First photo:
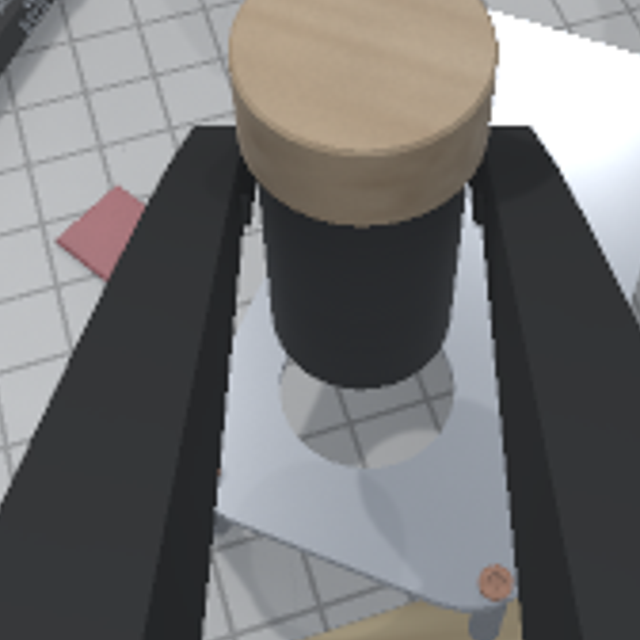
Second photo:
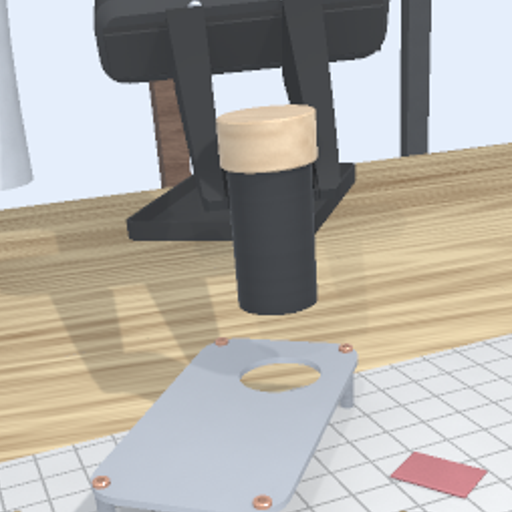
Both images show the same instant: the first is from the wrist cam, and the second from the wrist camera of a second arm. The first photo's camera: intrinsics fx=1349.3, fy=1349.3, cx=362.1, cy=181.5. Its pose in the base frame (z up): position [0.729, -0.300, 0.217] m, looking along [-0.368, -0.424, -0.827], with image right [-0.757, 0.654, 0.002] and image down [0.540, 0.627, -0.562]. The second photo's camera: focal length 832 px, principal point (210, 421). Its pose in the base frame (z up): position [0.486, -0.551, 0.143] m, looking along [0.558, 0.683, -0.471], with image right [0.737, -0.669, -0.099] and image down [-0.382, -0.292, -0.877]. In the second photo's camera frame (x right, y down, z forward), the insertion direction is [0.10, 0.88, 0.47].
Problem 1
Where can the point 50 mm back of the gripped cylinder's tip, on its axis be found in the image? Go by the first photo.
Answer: (363, 90)

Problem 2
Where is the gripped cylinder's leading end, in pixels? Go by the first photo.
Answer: (361, 307)

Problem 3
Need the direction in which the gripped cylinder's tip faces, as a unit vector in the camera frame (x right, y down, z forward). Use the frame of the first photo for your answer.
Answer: [0.00, 0.56, 0.83]

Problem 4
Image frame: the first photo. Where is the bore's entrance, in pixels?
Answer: (367, 385)

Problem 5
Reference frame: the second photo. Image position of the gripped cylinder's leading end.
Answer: (277, 301)

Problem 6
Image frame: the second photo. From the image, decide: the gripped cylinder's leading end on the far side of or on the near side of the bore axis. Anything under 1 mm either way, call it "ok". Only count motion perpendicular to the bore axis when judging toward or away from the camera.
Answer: ok

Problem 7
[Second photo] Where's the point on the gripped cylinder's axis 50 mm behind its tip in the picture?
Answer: (267, 141)

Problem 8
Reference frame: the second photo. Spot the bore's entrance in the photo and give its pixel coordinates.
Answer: (280, 373)

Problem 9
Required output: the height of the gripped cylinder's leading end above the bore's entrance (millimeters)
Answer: 26.0 mm

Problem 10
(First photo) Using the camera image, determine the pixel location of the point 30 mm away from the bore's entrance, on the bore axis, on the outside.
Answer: (368, 291)

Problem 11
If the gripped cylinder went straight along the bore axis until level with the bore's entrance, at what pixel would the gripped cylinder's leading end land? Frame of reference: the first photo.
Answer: (361, 387)

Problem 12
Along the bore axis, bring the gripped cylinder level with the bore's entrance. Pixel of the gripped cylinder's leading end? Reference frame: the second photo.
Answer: (282, 373)
